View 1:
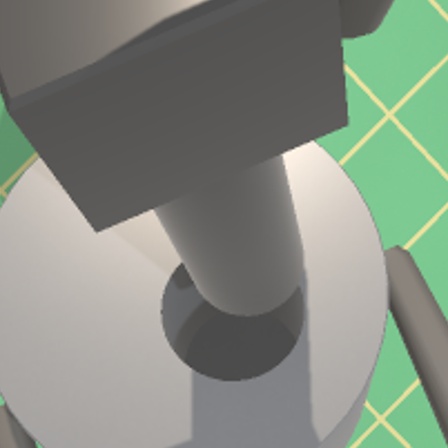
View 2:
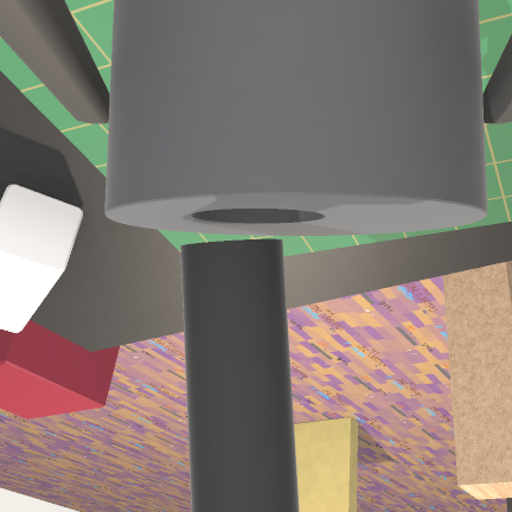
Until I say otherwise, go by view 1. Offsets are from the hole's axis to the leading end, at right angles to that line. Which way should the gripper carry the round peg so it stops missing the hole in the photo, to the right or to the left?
It should carry it to the left.
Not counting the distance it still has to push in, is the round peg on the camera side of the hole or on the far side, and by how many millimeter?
On the far side, 5 mm.
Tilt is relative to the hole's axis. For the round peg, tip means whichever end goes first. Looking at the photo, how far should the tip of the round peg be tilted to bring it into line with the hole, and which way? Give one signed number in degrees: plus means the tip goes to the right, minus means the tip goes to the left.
-4°
